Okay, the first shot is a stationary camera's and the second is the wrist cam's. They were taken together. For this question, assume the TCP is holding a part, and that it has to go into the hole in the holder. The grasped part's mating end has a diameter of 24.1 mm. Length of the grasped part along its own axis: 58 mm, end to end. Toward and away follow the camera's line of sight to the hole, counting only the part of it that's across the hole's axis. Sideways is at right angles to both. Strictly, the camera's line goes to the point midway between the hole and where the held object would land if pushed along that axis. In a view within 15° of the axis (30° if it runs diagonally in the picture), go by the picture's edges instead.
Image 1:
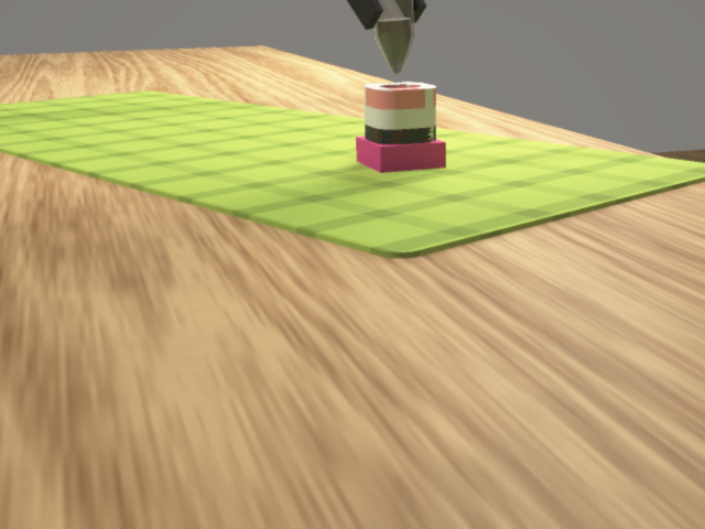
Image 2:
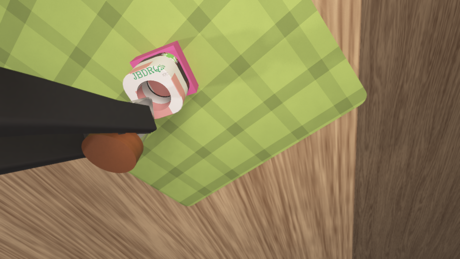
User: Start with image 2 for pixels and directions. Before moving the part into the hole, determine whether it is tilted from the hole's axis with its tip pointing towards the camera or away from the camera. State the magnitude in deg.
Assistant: towards, 4 degrees

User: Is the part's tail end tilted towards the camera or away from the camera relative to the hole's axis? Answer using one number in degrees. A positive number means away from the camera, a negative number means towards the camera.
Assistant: 4
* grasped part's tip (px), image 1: (397, 73)
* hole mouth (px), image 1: (400, 86)
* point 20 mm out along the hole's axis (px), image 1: (400, 53)
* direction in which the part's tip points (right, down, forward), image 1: [0.07, 0.95, 0.30]
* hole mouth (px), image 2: (154, 96)
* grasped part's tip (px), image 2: (148, 100)
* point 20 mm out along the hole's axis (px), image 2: (145, 109)
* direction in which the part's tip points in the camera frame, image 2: [0.07, -0.61, 0.79]
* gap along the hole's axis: 7.8 mm
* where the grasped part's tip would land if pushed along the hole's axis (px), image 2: (151, 95)
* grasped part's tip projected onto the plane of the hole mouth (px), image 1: (397, 86)

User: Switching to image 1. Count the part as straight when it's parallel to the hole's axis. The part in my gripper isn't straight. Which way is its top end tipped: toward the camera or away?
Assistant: Toward the camera.

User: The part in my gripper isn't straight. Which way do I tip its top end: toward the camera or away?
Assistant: Away from the camera.
